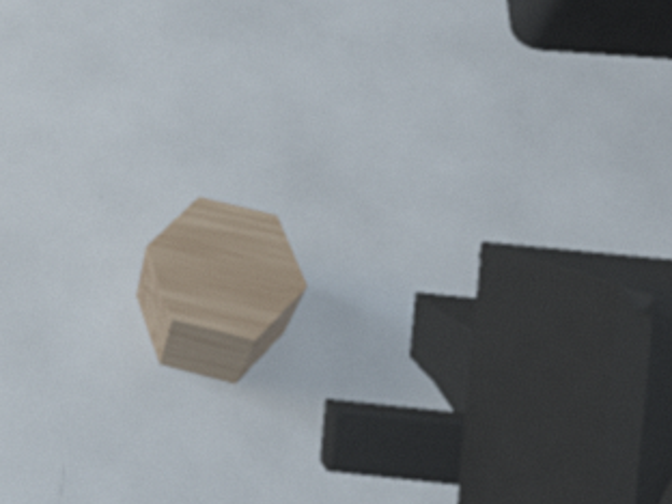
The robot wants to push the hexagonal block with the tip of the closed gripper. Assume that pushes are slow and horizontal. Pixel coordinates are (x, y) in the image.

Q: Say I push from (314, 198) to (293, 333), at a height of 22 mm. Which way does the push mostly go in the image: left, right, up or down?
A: down

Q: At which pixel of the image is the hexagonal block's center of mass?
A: (217, 291)

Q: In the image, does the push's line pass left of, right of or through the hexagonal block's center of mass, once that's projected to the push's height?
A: Right of it

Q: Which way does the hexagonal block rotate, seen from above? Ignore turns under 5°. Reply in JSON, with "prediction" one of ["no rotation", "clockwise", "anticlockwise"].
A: {"prediction": "clockwise"}
